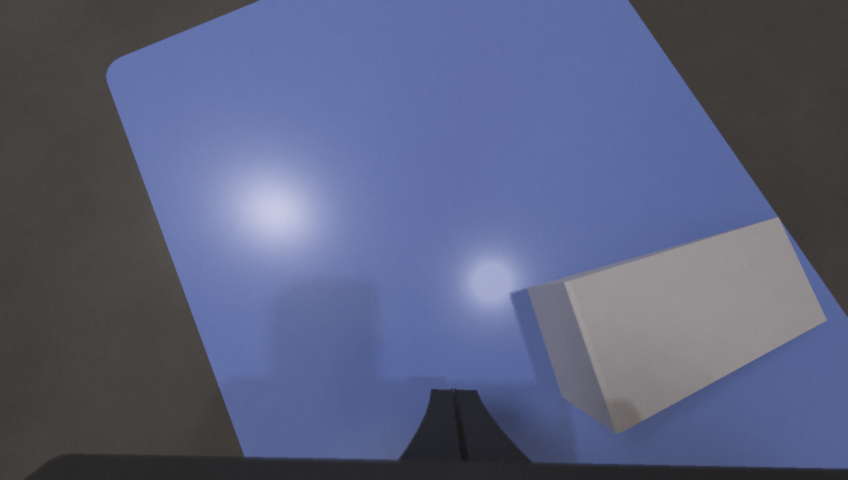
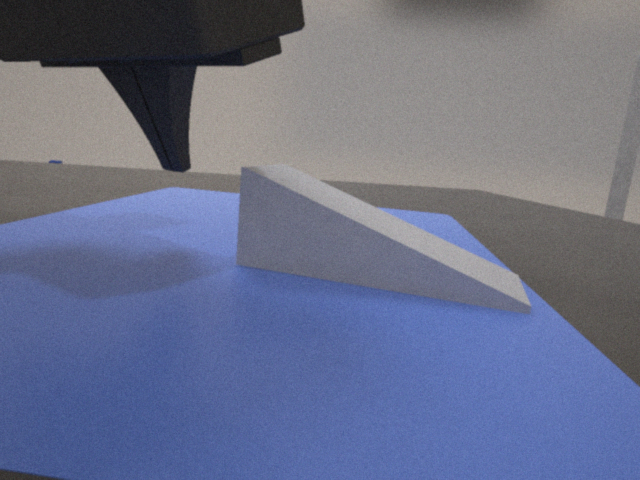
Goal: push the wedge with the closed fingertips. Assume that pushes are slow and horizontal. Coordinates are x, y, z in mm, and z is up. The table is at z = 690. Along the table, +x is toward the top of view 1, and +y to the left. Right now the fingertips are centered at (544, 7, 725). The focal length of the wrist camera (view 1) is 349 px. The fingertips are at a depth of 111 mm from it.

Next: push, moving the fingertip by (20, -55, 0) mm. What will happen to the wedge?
It slides along with almost no turn.
